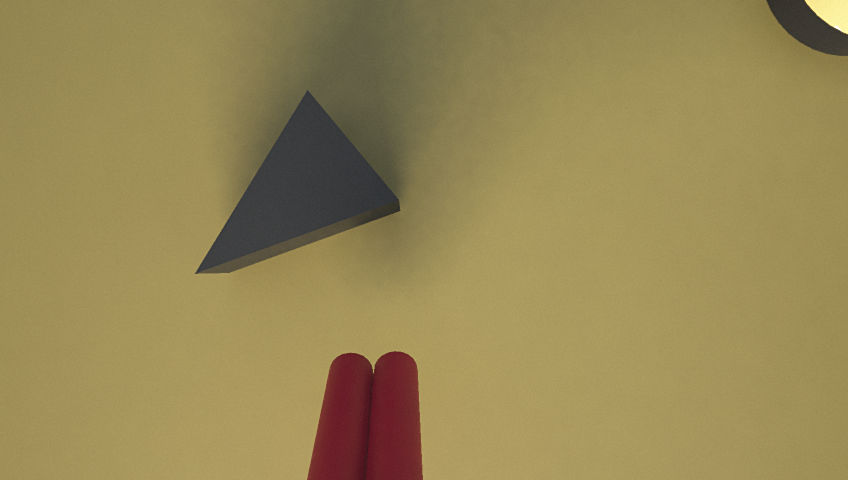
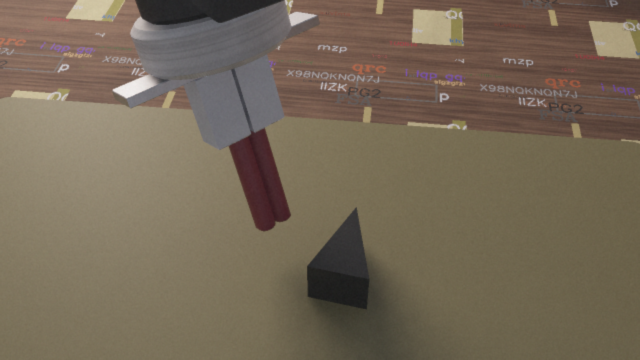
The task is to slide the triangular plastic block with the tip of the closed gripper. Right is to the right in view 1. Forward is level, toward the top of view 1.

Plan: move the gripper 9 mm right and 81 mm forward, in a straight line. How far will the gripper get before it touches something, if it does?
About 37 mm

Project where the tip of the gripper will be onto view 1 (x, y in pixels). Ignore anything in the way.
(409, 78)
